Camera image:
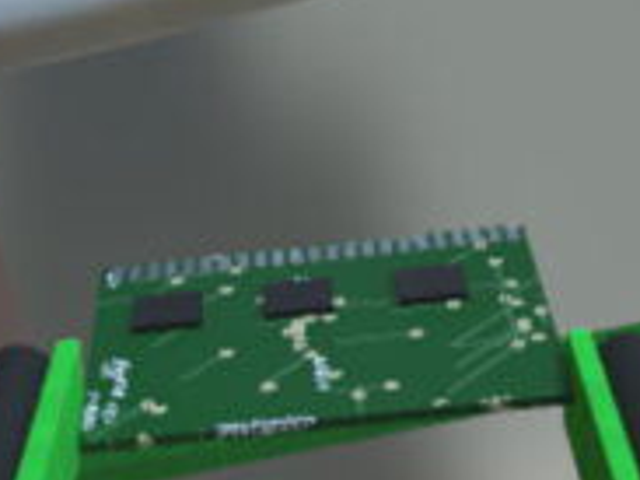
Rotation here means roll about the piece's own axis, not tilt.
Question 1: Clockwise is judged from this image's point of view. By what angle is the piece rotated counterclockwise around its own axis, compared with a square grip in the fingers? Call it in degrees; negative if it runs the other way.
4

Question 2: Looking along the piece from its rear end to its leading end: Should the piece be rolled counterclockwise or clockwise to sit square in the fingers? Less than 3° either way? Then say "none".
clockwise

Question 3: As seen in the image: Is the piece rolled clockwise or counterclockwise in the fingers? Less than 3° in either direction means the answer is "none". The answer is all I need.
counterclockwise

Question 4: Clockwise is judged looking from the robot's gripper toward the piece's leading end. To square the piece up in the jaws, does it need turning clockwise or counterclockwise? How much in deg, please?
4° clockwise
